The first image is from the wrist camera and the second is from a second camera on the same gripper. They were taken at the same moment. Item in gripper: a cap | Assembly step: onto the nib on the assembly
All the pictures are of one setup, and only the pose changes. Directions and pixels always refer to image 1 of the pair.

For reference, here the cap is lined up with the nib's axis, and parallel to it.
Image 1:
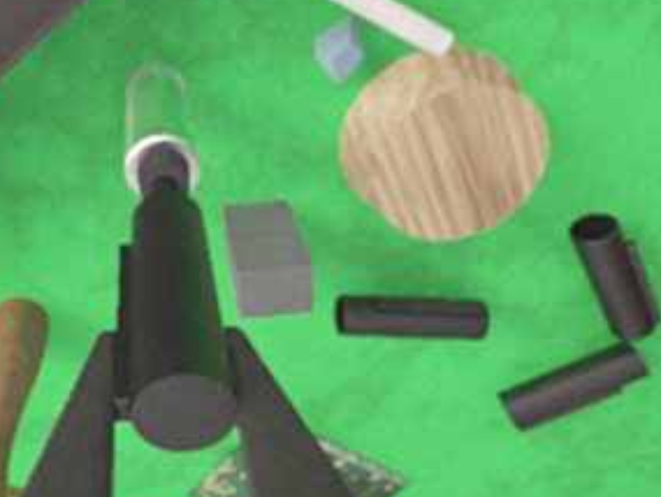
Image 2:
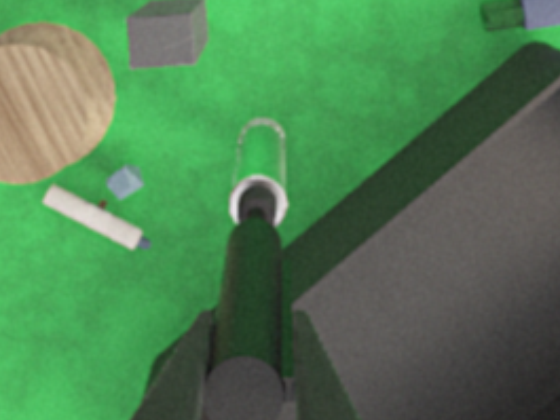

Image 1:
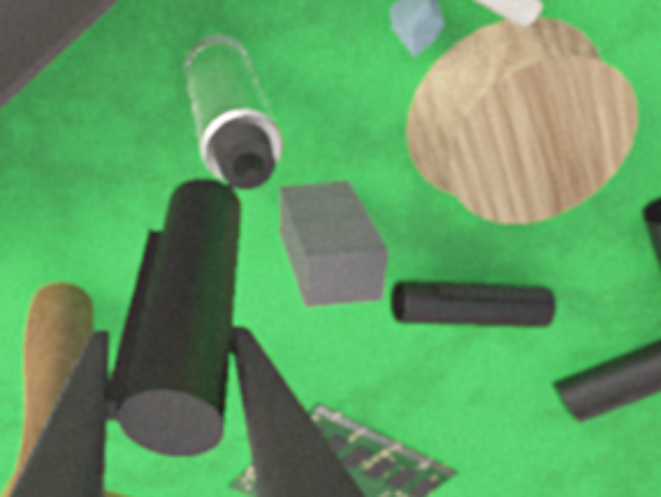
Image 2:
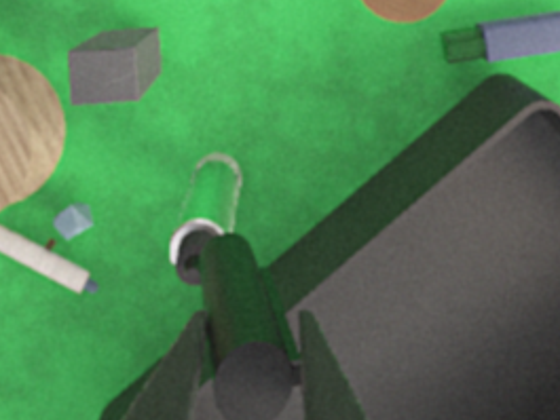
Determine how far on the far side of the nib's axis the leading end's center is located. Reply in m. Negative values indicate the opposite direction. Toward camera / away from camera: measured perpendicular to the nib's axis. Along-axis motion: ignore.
0.003

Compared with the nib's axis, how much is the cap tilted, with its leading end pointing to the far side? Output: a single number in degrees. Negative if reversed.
-2
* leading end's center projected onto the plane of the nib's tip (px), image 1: (204, 202)
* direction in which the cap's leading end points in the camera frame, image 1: [0.14, -0.59, 0.79]
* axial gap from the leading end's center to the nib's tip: 0.002 m

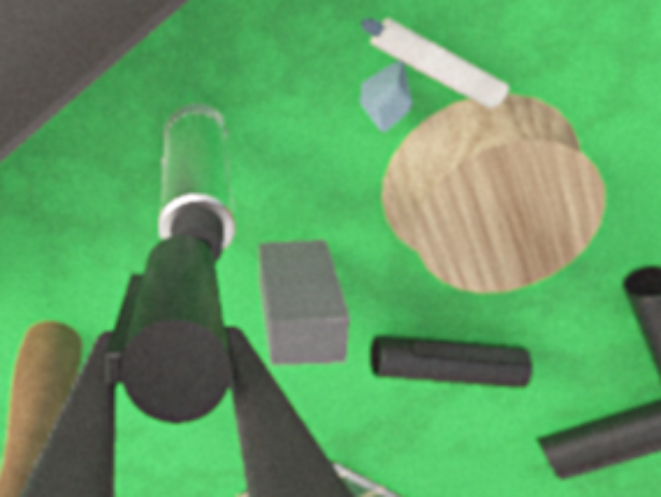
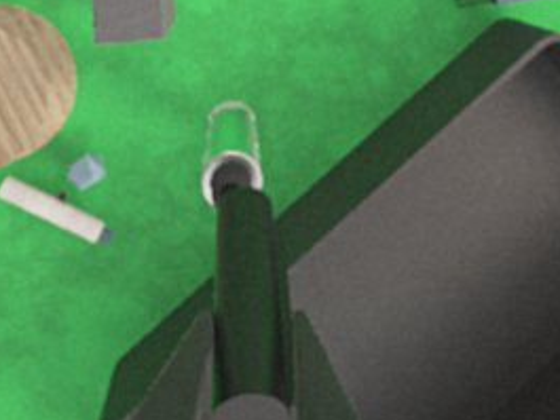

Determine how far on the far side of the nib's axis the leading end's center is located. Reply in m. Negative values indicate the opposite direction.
0.000

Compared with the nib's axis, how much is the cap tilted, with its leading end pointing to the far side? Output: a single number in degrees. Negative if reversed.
21
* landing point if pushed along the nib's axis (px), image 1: (180, 261)
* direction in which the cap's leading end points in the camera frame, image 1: [0.04, -0.19, 0.98]
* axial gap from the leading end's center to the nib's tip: 0.003 m
